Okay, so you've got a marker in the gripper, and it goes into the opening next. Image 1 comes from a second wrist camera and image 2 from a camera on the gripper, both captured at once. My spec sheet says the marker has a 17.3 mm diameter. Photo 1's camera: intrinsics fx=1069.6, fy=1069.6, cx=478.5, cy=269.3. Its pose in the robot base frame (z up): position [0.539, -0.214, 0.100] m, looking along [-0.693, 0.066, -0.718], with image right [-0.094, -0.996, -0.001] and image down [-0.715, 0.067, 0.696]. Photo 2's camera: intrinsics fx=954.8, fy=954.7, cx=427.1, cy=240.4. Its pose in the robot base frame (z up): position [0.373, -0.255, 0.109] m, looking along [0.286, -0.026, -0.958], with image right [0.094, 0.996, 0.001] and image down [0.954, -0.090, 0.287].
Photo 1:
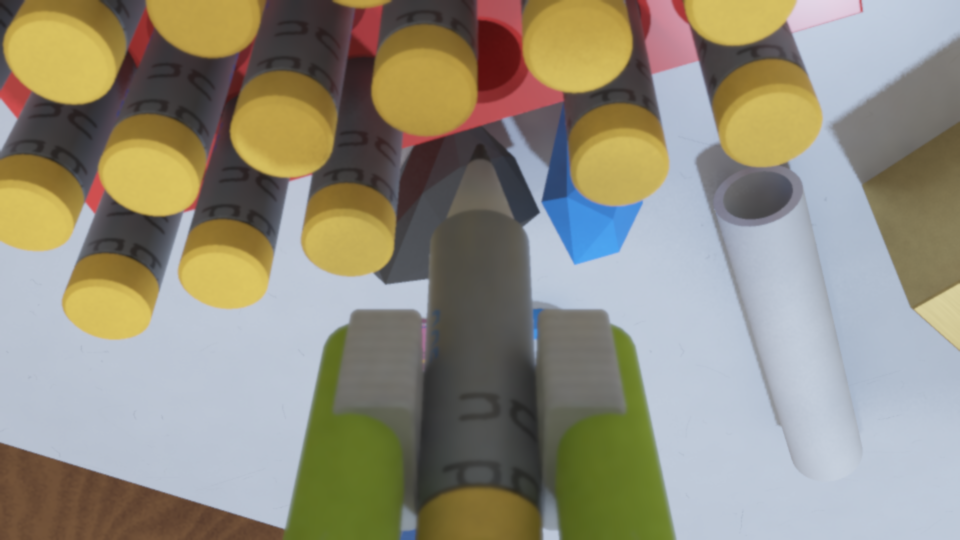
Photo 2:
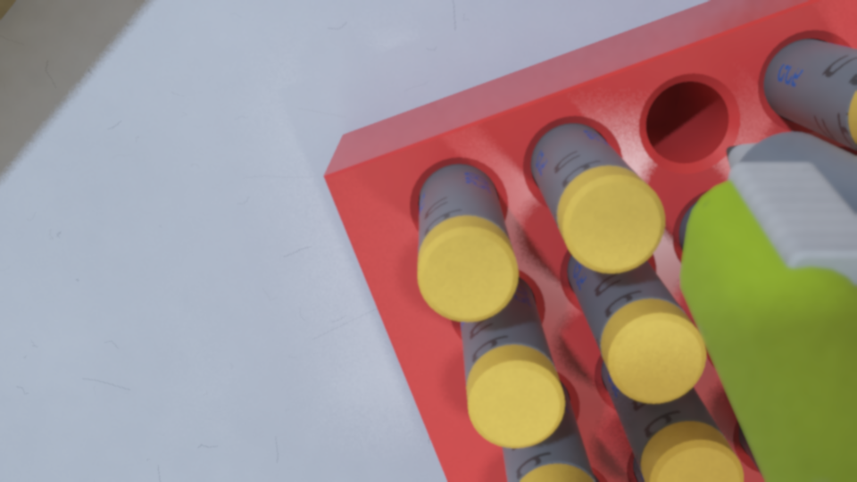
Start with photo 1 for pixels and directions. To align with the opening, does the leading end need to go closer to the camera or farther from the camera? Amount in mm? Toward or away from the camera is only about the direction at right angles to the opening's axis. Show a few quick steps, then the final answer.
Photo 1: leading end at (480, 147), opening at (479, 61)
Photo 2: leading end at (730, 150), opening at (689, 124)
Let g be the gap along the axis, d the offset away from photo 1's camera, and s the offset to the right in photo 1
s ≈ 0.2 mm
In photo 1 it looks 16.2 mm out along the axis: 0.55 g + 0.84 d = 16.2
In photo 2 it looks 8.9 mm out along the axis: 0.31 g - 0.5 d - 0.81 s = 8.9
Solving: g = 29.3 mm, d = 0.1 mm
=> 0.1 mm closer
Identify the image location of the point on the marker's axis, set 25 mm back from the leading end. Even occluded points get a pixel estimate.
(480, 234)
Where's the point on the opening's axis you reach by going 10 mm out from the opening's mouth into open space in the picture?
(479, 88)
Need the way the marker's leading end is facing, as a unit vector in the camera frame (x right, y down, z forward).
[0.00, -0.70, 0.72]
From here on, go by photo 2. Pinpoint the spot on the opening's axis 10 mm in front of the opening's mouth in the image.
(702, 132)
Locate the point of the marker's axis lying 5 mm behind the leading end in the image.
(739, 156)
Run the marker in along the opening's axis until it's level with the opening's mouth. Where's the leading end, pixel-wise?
(688, 123)
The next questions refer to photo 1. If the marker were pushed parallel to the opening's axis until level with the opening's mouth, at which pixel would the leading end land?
(480, 62)
